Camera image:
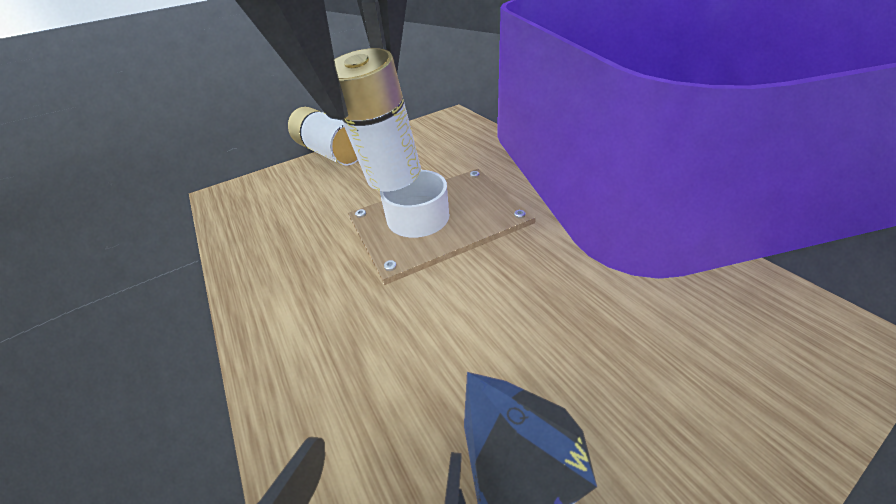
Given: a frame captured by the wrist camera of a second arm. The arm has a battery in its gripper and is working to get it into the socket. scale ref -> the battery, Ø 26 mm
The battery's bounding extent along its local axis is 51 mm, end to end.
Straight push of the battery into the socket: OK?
Not yet. Swing the battery's rear end 6° to the right and 5° further from the camera, pivoting on its leading end. Shift the battery 7.8 mm to the right and 6.0 mm nearer to the camera. Then push it straight in.
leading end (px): [393, 173]
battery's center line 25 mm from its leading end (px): [377, 125]
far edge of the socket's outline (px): [410, 171]
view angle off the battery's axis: 55°
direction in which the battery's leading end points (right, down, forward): [0.15, 0.64, 0.76]
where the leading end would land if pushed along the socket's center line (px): [395, 183]
